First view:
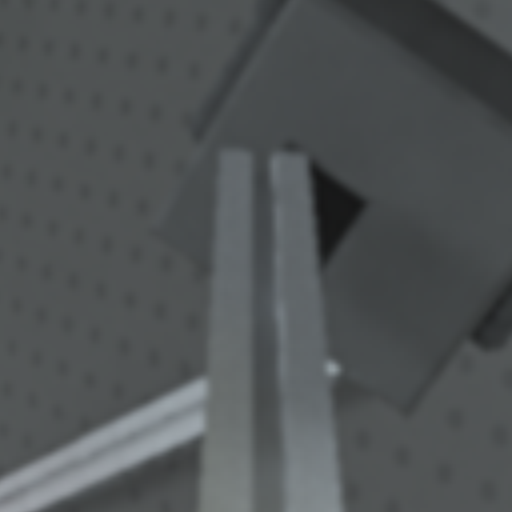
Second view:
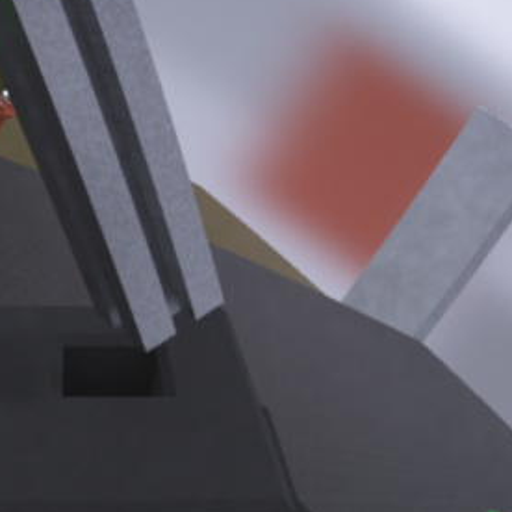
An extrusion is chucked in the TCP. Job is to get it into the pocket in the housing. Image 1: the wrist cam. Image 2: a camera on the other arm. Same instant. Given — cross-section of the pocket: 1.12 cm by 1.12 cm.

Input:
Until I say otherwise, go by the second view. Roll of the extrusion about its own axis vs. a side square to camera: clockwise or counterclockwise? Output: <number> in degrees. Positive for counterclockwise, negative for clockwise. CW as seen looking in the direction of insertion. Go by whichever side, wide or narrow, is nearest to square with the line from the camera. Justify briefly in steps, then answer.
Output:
Across its tip, its midline runs from (120, 333) to (195, 285)
Square to the camera, that would run from (114, 323) to (204, 293)
So it's rolled about 24° counterclockwise
Final answer: 24
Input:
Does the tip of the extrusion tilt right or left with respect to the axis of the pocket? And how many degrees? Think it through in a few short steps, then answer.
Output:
Tip at (159, 308)
30 mm back along its center line: (63, 40)
If it were straight, that would be at (174, 19)
The difference has a component of 108.7 px left
At about 11.32 px/mm, that's 108.7 / 11.32 = 9.6 mm
Its rear end leans asin(9.6 / 30) = 19° that way, so its tip points right
Final answer: right, 19°
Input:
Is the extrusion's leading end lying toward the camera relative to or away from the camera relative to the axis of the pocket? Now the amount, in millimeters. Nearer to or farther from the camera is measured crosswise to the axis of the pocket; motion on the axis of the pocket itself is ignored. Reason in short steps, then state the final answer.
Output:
The second view: tip at (159, 308), pocket at (111, 363)
The first view: tip at (261, 191), pocket at (305, 212)
Let g be the gap along the axis, d the offset away from the second view's camera, and s the offset to the right in the second view
s ≈ 4.9 mm
In the second view it looks 5.9 mm out along the axis: 0.85 g + 0.53 d - 0.02 s = 5.9
In the first view it looks 2.6 mm out along the axis: 0.38 g + 0.9 d + 0.21 s = 2.6
Solving: g = 8.1 mm, d = -1.7 mm
Final answer: toward, 1.7 mm
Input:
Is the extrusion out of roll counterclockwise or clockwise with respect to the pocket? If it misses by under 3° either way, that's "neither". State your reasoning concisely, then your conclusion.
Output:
Across its tip, its midline runs from (120, 333) to (195, 285)
Matched to the pocket, that would run from (114, 321) to (204, 295)
So it's rolled about 28° counterclockwise
Final answer: counterclockwise
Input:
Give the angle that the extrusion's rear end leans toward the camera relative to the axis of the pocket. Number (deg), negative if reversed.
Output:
7
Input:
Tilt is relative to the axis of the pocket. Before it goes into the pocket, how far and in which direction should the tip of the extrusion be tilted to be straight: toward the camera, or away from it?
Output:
7° toward the camera
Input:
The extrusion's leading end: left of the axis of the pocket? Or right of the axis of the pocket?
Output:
right
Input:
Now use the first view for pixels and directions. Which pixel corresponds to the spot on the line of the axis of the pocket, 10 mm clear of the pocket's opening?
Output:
(280, 232)
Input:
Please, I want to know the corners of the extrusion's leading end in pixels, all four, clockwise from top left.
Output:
(220, 150), (306, 153), (301, 233), (217, 229)
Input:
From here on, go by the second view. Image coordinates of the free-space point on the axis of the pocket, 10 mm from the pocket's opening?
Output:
(114, 284)
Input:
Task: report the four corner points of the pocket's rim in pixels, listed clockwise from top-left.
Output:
(62, 338), (155, 338), (165, 391), (61, 391)
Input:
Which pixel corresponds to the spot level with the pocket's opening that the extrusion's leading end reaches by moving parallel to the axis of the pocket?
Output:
(154, 373)
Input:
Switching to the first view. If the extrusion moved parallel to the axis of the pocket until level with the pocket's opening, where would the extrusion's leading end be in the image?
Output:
(283, 177)
